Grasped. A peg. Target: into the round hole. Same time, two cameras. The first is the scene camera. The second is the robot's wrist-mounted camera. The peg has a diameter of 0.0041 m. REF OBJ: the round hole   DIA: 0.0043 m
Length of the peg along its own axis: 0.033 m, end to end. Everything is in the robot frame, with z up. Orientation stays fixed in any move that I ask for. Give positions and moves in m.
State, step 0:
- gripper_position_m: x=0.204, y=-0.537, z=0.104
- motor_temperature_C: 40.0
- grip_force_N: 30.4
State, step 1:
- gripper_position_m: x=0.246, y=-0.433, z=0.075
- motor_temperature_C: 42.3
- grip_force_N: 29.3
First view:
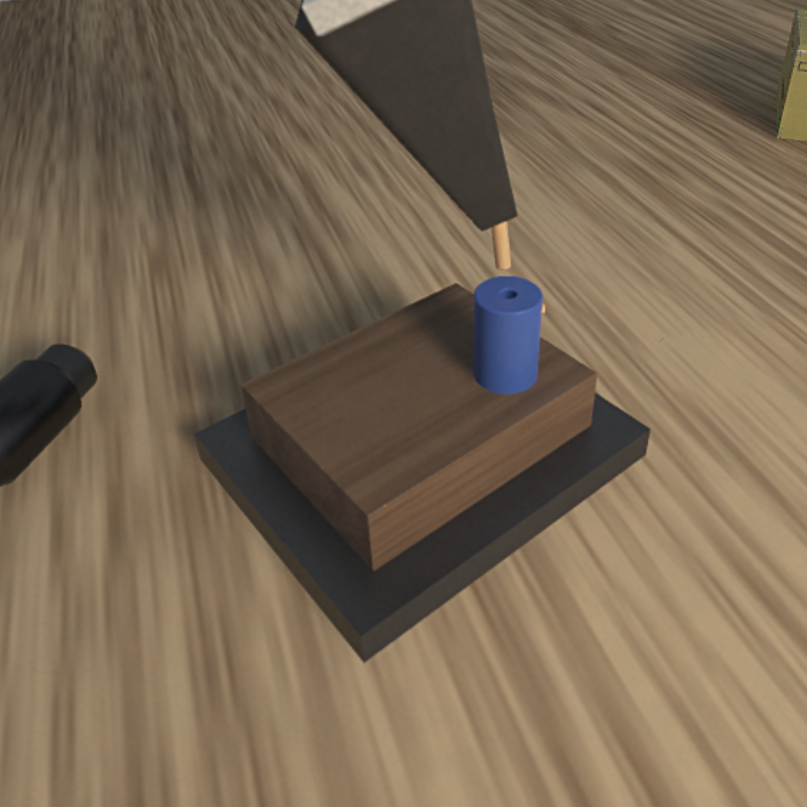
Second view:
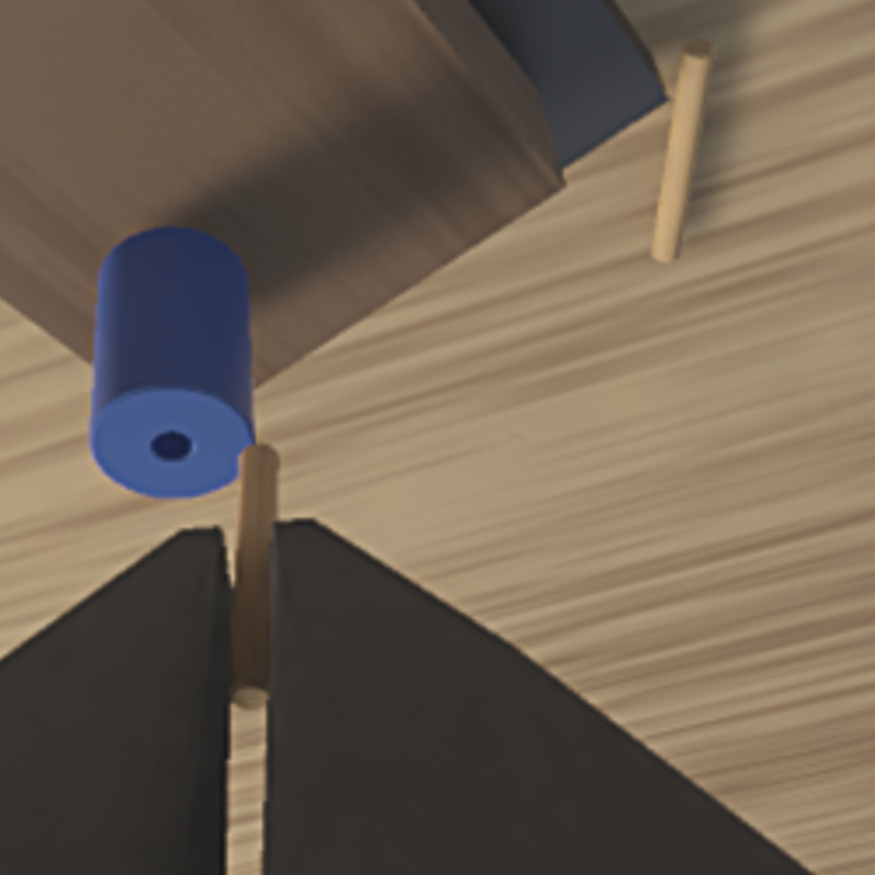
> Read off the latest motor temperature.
42.3 C
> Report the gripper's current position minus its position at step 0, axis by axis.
x=0.042, y=0.104, z=-0.029
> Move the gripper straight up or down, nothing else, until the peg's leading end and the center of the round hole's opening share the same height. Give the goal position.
x=0.246, y=-0.433, z=0.073
